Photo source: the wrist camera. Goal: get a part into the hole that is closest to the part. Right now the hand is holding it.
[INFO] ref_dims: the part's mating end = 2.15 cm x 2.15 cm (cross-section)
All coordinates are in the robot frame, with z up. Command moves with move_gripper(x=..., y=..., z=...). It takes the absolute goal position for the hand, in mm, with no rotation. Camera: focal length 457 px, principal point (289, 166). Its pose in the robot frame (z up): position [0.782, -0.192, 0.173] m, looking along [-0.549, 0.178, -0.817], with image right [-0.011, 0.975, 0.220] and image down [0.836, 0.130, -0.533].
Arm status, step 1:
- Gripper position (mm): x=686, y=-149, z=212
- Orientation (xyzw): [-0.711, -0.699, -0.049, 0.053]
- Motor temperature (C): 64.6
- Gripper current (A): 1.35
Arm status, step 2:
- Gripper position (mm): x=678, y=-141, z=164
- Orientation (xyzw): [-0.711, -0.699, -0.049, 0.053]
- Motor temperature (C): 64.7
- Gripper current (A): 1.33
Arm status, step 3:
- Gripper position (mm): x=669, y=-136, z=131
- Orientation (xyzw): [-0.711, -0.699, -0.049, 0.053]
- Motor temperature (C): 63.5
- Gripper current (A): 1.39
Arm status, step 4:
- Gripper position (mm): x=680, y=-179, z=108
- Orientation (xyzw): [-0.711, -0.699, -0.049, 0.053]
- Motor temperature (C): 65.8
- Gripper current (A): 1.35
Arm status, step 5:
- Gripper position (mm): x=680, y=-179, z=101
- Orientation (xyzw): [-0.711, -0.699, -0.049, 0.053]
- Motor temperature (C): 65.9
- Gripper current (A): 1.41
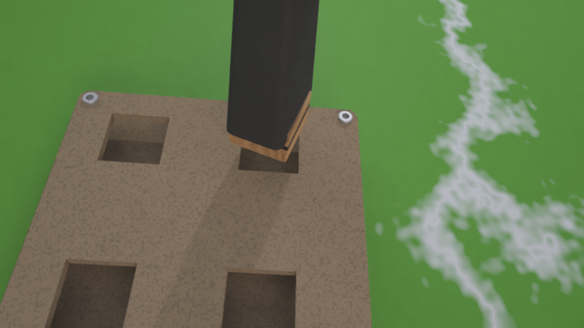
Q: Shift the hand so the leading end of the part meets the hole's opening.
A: move_gripper(x=678, y=-177, z=91)
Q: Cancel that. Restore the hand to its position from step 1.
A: move_gripper(x=686, y=-149, z=212)
